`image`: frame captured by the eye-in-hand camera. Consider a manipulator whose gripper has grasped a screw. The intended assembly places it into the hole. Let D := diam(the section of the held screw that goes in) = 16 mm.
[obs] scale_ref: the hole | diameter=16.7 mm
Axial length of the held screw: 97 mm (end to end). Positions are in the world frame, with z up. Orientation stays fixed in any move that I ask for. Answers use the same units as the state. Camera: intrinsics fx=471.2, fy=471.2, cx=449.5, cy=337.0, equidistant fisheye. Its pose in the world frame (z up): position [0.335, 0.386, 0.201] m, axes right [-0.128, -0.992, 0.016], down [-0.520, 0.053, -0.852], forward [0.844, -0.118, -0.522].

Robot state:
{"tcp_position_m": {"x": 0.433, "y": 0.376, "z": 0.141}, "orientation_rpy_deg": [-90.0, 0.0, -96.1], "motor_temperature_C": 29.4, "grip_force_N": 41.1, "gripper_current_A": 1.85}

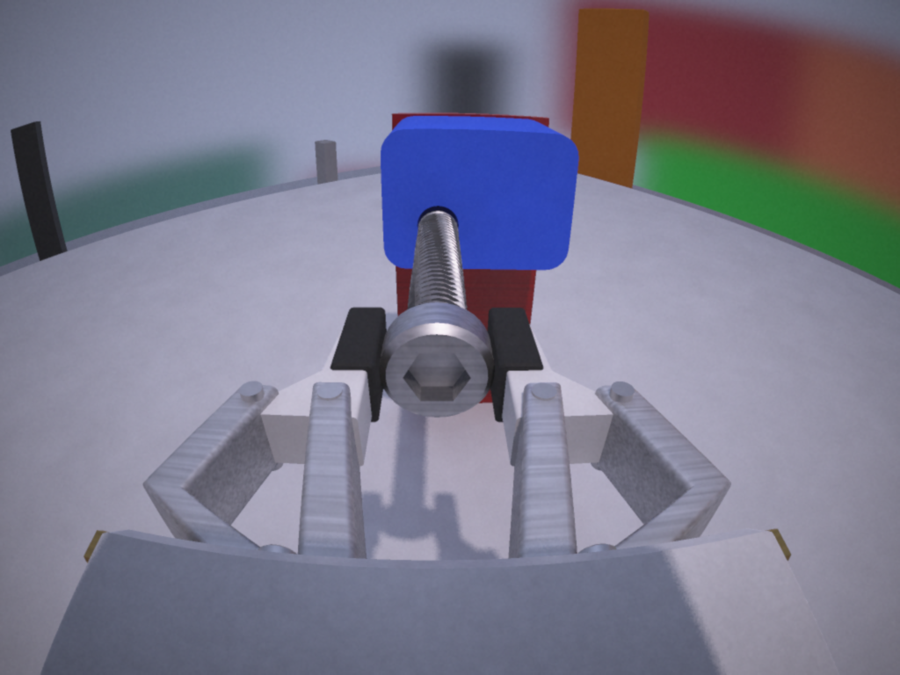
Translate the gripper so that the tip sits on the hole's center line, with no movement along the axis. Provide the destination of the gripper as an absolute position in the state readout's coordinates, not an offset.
{"x": 0.433, "y": 0.376, "z": 0.141}
